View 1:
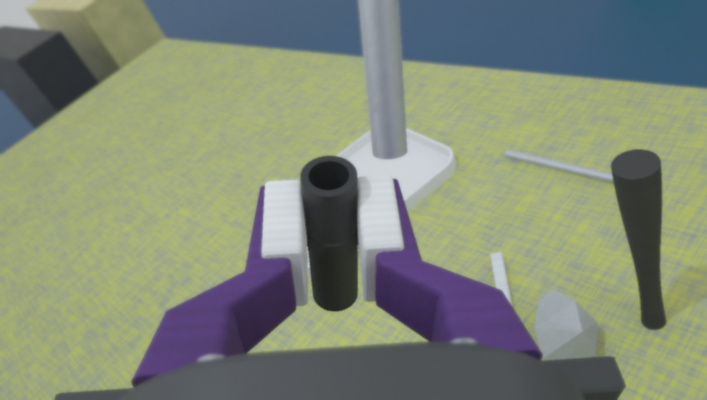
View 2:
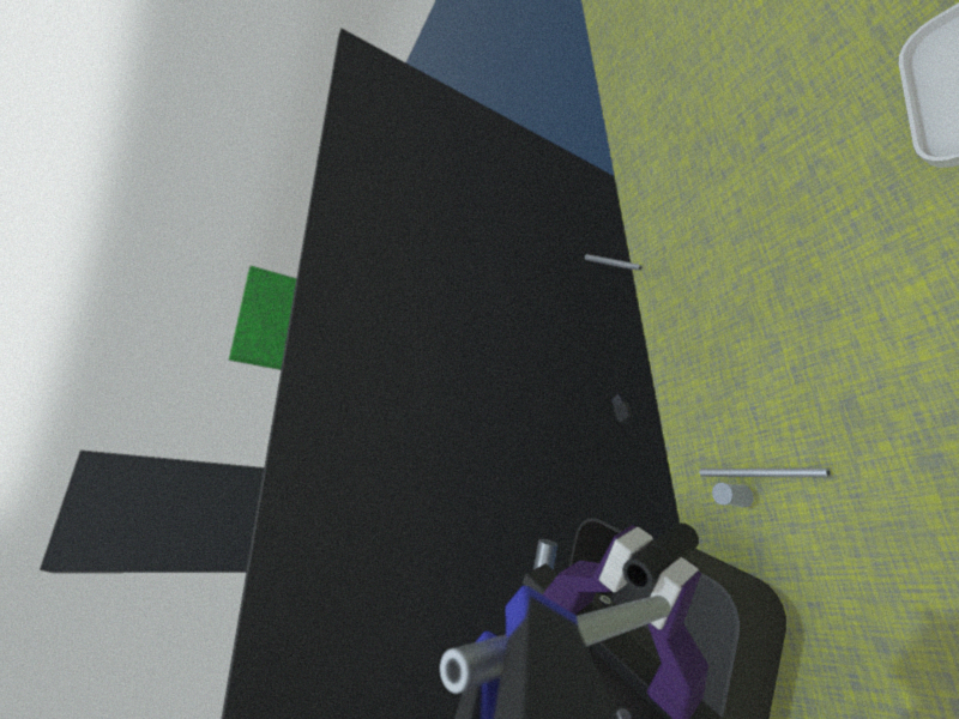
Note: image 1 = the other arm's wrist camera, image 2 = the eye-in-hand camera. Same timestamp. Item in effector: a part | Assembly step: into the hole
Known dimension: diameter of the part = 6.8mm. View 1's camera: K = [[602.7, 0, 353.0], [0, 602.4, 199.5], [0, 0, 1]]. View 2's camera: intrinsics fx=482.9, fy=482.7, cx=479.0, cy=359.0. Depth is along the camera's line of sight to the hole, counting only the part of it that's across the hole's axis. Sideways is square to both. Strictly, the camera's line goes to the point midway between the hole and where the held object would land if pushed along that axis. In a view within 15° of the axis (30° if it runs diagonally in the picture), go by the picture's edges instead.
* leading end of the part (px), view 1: (389, 152)
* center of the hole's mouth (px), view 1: (328, 175)
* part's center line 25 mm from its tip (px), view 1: (379, 19)
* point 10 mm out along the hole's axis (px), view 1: (326, 137)
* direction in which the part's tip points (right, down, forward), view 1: [0.10, 0.87, 0.48]
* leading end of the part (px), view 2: (660, 606)
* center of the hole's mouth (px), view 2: (636, 575)
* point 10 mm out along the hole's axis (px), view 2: (622, 587)
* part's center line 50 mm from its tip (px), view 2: (588, 628)
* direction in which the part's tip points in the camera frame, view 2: [0.64, 0.26, 0.72]
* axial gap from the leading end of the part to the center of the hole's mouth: 5.5 mm
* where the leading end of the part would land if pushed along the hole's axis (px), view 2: (667, 599)
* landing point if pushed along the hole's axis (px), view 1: (388, 172)
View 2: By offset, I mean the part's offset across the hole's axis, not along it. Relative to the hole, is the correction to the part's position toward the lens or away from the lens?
Away from the lens
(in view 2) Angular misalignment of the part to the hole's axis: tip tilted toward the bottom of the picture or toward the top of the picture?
down
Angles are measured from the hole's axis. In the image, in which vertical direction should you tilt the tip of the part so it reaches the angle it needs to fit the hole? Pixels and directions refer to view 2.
Up
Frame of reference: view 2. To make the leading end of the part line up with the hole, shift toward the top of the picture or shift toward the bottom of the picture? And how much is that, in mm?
up, 11.4 mm
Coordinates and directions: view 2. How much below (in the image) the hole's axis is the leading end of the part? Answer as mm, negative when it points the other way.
+11.4
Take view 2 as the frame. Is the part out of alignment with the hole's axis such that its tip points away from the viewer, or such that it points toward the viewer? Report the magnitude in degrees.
away, 18°
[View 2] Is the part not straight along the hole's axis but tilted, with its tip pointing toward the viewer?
no
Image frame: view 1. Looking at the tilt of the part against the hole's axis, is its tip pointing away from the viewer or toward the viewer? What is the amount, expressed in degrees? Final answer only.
toward, 19°
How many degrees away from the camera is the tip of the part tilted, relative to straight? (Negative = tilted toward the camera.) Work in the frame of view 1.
-19°
